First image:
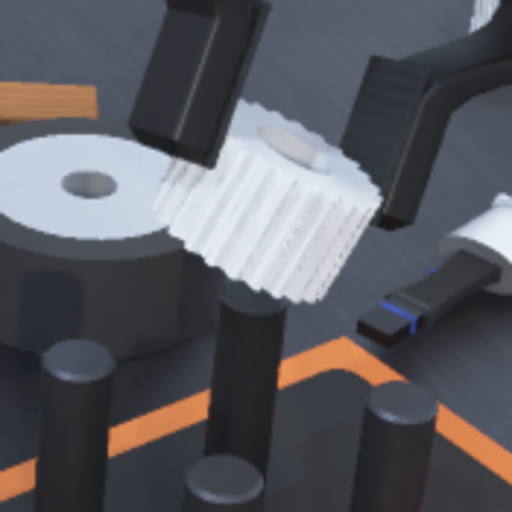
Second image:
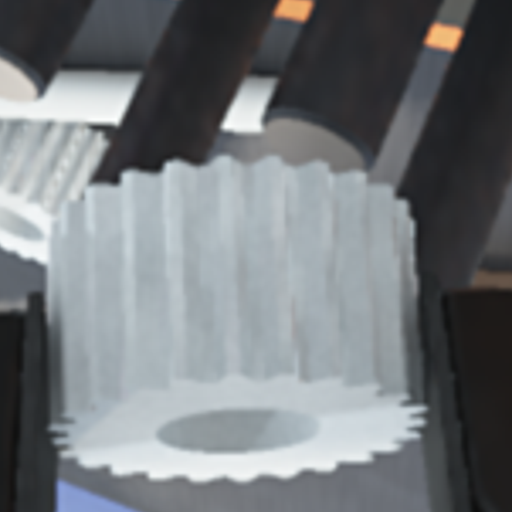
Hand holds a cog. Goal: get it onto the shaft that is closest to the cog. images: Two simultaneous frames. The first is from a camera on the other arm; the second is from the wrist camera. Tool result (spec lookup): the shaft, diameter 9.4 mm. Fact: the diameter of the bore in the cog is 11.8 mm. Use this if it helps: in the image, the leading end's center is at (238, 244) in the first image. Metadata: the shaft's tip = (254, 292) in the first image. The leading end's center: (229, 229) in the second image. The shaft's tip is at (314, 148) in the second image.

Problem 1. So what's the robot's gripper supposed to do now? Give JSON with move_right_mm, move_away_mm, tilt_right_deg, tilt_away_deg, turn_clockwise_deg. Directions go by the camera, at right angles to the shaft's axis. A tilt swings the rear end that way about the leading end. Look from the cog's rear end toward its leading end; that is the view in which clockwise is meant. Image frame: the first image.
{"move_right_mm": 3.0, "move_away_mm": 1.7, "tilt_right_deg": -23, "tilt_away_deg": -11, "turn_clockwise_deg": 0}
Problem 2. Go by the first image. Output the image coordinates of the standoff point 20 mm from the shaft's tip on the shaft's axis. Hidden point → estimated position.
(269, 165)
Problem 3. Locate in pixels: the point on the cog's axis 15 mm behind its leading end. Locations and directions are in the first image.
(293, 151)
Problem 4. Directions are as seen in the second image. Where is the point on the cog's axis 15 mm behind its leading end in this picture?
(238, 427)
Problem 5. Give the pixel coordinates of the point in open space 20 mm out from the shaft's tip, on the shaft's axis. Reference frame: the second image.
(210, 385)
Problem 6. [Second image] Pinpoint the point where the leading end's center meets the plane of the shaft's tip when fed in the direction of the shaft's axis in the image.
(272, 134)
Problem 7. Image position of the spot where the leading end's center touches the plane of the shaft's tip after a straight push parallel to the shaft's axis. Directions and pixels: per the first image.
(232, 297)
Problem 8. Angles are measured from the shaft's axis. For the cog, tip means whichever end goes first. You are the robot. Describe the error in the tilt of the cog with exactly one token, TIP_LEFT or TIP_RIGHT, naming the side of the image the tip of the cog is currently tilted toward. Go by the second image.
TIP_LEFT
